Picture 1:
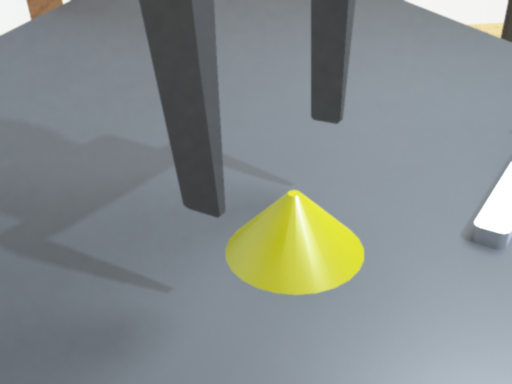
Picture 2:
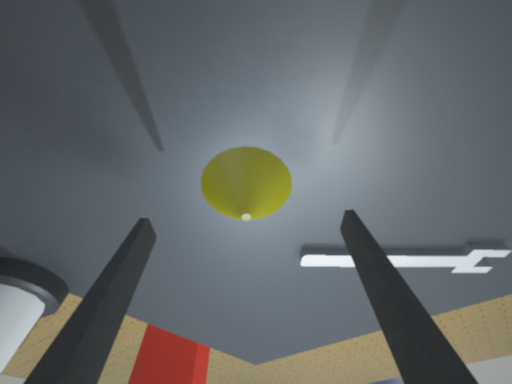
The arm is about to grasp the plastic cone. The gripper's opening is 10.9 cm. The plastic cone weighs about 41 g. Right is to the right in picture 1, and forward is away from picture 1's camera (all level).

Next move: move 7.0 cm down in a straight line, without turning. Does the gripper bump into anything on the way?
Yes.
